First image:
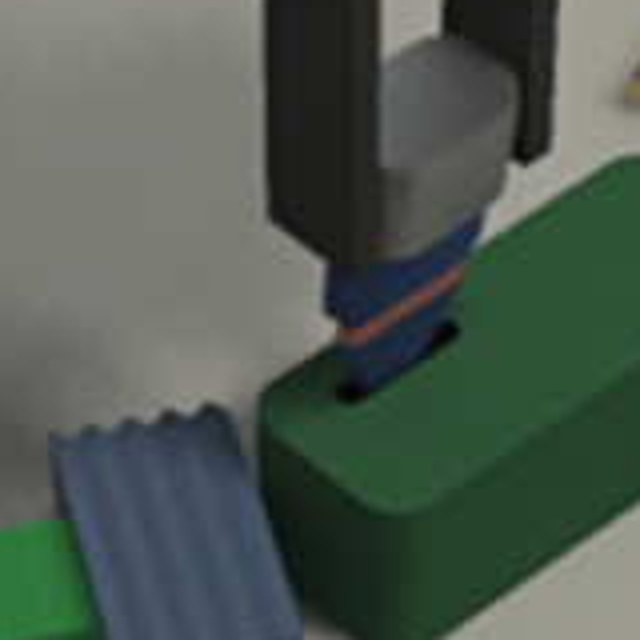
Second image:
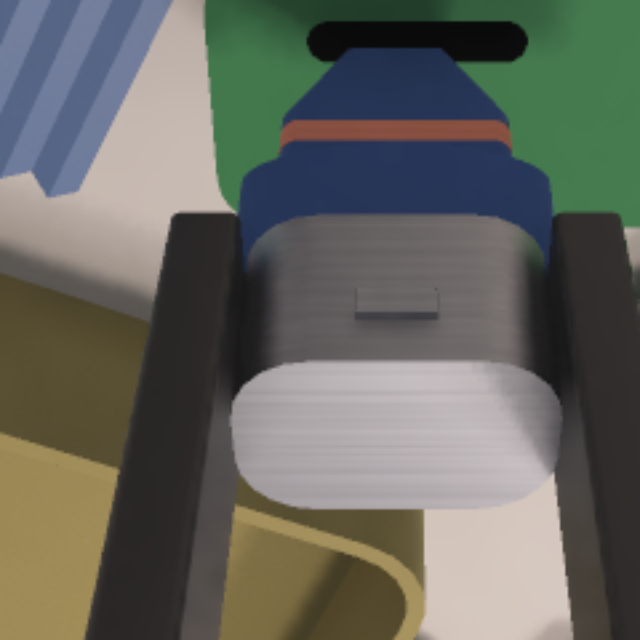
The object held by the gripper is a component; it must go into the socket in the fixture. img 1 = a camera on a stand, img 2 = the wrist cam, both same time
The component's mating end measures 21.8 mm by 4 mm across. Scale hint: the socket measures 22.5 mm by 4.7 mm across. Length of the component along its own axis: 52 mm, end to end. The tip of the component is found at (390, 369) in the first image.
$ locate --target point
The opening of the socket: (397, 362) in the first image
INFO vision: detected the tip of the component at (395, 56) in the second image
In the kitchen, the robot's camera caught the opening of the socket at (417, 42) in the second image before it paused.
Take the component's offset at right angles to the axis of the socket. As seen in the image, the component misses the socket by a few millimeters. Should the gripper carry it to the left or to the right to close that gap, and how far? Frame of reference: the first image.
To the right, 0.9 mm
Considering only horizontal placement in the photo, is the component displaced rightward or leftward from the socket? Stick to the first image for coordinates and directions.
It's displaced leftward.
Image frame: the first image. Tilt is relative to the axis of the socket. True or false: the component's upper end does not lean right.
false
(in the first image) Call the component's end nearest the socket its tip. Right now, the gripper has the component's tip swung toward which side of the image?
Left
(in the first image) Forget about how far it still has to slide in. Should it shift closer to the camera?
No
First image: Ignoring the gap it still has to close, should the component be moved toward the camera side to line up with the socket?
No
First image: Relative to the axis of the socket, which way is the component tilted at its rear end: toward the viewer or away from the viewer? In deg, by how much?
toward, 4°
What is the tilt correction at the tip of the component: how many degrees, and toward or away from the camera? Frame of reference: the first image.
4° toward the camera
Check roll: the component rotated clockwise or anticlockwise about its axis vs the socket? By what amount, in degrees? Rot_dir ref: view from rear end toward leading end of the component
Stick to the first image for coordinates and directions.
0°
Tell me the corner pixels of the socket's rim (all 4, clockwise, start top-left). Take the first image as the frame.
(326, 392), (444, 315), (467, 332), (350, 410)
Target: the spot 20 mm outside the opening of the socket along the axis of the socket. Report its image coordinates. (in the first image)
(398, 256)
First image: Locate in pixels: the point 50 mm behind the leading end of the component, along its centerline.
(421, 112)
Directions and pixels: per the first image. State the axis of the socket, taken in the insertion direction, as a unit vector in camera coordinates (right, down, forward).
[0.06, 0.63, 0.77]
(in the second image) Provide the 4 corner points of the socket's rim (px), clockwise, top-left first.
(308, 21), (527, 21), (524, 63), (309, 63)
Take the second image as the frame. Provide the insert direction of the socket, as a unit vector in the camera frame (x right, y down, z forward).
[0.00, -0.60, 0.80]
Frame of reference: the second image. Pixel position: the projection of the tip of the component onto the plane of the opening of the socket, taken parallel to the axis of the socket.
(395, 51)
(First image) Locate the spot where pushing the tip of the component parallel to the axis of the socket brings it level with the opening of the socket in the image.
(390, 374)
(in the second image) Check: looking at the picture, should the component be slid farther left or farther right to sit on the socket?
Farther right
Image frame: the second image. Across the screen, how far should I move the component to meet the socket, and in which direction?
2.3 mm to the right
